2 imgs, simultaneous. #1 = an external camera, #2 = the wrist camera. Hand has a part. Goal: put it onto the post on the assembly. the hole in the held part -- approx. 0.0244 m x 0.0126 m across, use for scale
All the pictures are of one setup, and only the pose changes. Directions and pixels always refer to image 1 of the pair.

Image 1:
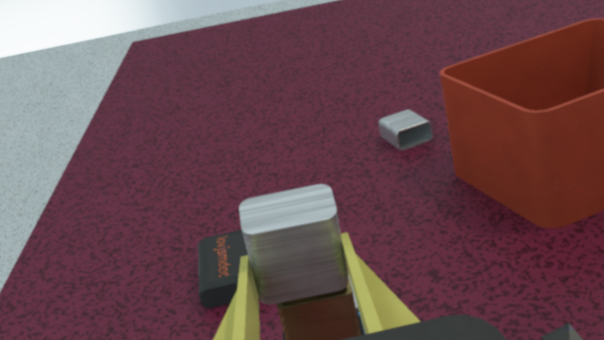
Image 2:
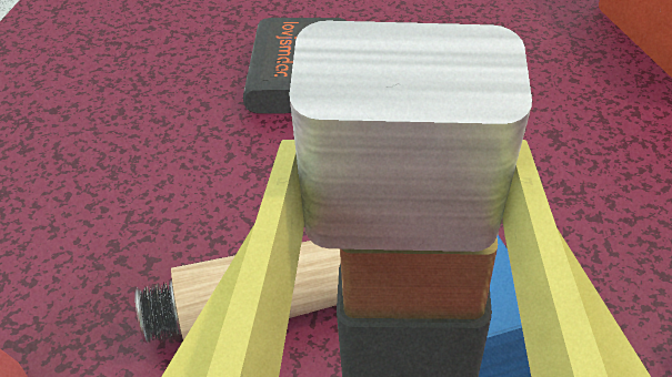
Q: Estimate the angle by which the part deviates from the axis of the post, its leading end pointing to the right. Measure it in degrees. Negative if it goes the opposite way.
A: -1

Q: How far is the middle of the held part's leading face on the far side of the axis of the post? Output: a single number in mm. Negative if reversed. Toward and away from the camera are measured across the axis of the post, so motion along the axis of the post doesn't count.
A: 0

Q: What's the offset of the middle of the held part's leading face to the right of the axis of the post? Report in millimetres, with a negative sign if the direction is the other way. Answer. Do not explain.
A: -3

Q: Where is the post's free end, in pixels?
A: (312, 288)

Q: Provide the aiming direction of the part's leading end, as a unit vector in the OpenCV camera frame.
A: [0.16, 0.83, 0.53]

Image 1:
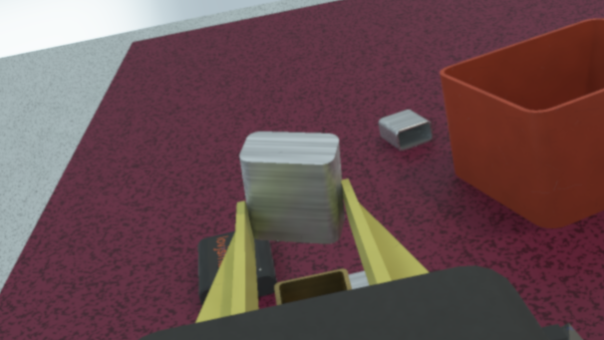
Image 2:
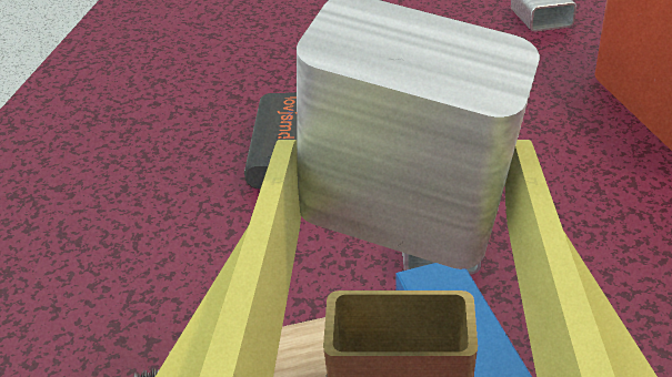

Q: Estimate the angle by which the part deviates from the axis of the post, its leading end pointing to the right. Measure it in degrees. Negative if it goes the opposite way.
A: -5

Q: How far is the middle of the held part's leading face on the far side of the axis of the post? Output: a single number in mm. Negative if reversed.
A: 7

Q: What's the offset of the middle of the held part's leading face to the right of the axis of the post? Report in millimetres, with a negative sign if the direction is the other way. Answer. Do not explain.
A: 0

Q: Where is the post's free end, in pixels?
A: (312, 288)

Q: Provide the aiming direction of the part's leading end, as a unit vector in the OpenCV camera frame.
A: [0.10, 0.87, 0.48]

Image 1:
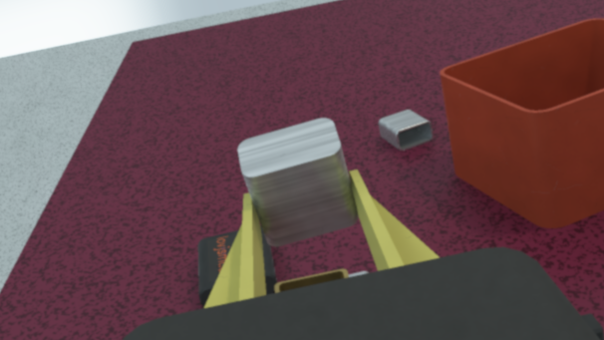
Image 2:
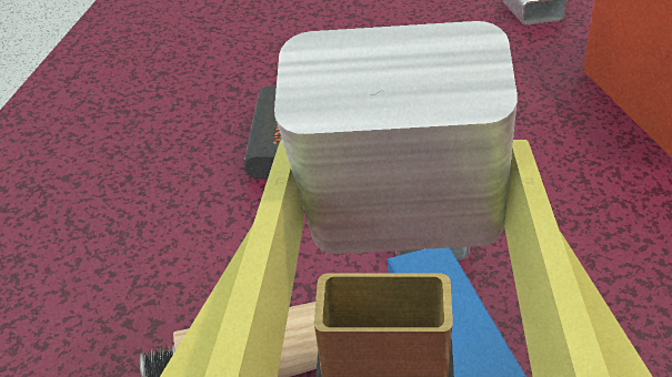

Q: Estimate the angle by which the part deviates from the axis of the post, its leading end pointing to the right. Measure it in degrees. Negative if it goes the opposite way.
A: 3

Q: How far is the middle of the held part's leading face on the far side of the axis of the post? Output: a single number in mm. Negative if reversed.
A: -1

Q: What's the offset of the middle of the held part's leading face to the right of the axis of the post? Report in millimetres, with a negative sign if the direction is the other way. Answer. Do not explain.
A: 4

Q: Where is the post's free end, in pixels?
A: (312, 288)

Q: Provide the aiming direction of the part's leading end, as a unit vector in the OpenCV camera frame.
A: [0.23, 0.77, 0.60]

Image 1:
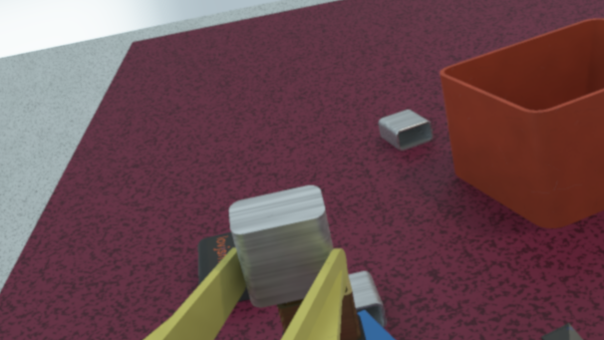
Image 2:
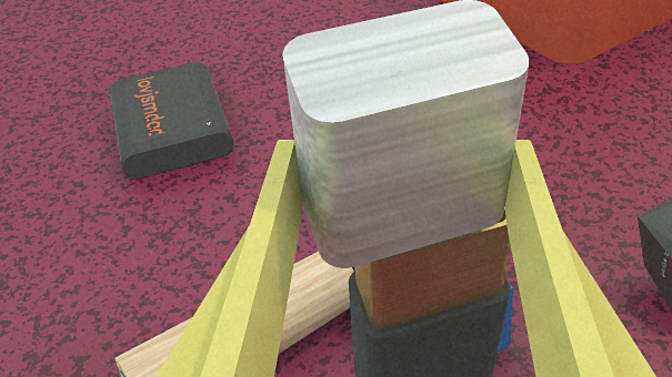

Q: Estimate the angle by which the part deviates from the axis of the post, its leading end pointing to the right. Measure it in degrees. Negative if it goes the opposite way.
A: 0

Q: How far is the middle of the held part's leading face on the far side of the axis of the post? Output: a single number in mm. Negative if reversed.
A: 0

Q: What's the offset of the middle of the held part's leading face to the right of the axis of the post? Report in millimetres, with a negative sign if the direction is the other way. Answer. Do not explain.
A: -5

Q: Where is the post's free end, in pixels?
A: (312, 288)

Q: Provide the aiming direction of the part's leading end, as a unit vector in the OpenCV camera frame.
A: [0.19, 0.85, 0.48]

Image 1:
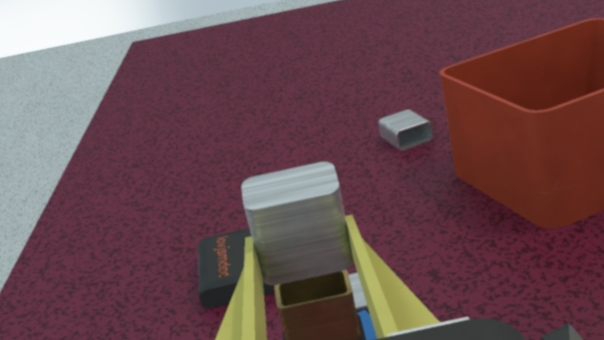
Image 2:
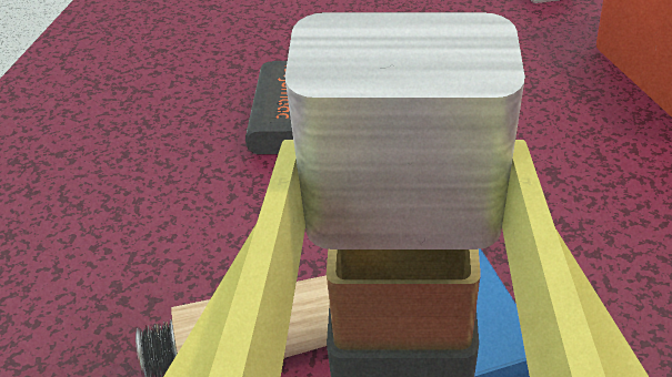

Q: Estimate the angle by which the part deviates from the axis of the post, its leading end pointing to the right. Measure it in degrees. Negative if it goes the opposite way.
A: 0

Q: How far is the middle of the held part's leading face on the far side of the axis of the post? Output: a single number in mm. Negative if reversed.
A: 0

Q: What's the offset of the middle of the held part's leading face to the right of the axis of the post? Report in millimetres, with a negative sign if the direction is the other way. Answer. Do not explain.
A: 0

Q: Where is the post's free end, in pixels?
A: (312, 288)

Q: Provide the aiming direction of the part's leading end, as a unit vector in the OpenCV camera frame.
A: [0.19, 0.86, 0.48]
